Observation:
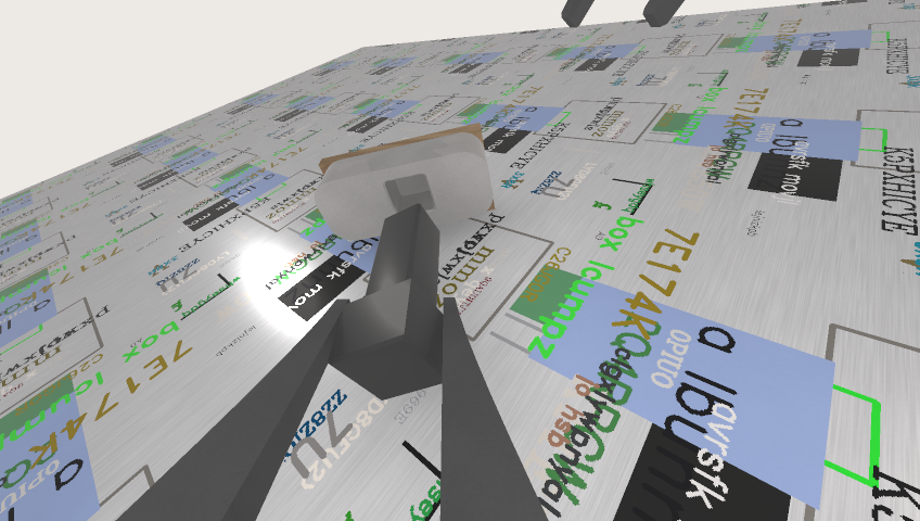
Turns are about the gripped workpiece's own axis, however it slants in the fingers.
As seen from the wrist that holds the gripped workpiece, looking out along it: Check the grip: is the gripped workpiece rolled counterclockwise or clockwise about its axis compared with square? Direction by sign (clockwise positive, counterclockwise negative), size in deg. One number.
-29
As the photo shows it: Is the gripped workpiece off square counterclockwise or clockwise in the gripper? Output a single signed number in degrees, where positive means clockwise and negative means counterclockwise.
-29
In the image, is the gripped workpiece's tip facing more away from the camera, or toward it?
away
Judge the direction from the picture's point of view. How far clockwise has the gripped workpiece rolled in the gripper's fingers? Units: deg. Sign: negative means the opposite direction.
-29
